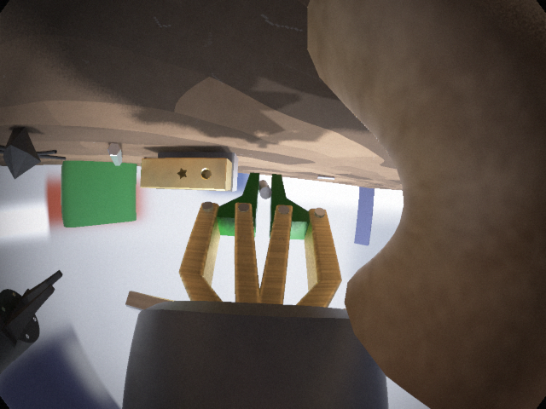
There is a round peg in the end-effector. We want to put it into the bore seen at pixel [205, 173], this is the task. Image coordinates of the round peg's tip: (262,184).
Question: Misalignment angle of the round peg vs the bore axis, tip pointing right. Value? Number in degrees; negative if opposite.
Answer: -0.4
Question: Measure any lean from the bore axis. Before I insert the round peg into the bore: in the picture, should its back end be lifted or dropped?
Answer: Lifted
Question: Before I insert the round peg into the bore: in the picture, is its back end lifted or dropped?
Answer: Dropped
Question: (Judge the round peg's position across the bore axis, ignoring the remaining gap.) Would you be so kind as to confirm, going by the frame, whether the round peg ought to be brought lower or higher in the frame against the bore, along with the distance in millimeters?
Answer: Higher, 6.9 mm
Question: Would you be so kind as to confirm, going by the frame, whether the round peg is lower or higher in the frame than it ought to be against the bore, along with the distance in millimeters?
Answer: Lower, 6.9 mm
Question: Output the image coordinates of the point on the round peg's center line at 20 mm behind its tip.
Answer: (264,189)
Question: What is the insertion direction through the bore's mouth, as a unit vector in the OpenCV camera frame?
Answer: [-0.08, -0.09, 0.99]
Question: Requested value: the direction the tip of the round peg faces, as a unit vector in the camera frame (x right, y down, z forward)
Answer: [-0.09, -0.22, 0.97]
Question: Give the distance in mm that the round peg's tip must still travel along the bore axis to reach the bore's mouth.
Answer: Unclear from nearly end-on: about 0 to 14 mm. A look from the side would settle it.
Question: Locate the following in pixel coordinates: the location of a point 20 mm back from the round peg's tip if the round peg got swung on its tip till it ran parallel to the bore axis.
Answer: (264,184)
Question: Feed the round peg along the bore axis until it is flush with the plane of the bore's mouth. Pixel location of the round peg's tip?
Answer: (262,184)
